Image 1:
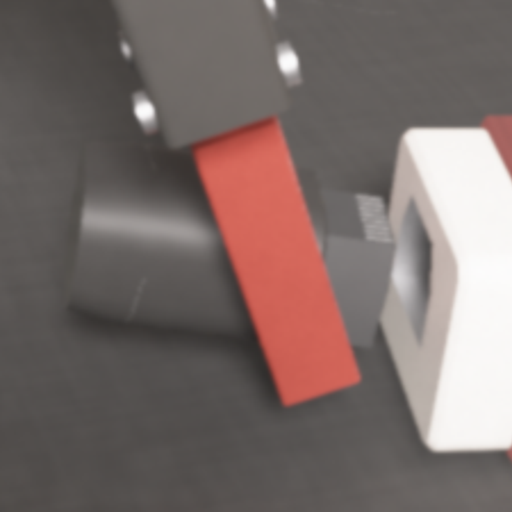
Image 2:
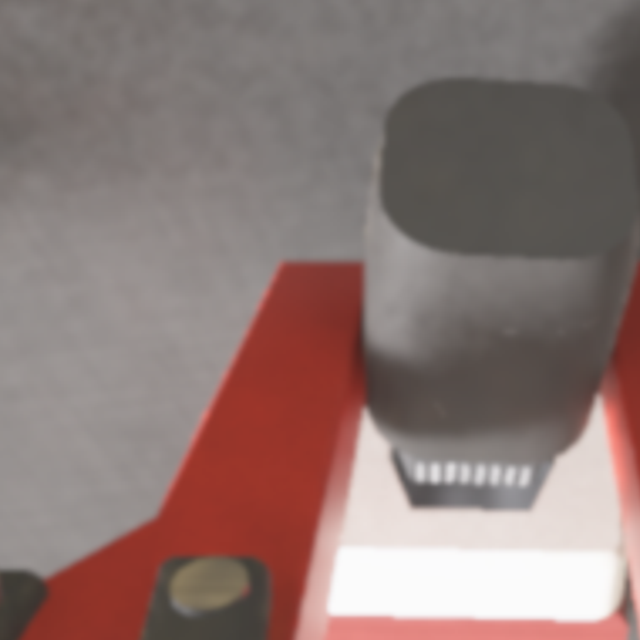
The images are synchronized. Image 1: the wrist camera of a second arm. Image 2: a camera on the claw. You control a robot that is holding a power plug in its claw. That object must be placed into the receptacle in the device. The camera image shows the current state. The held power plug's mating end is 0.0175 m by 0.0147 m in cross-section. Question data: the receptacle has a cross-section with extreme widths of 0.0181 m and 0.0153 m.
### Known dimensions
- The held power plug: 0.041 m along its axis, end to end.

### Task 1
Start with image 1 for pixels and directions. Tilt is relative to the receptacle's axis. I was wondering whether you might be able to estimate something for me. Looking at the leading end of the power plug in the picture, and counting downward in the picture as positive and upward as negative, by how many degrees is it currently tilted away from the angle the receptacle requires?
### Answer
+8°

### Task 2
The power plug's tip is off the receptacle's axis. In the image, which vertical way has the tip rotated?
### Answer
Down
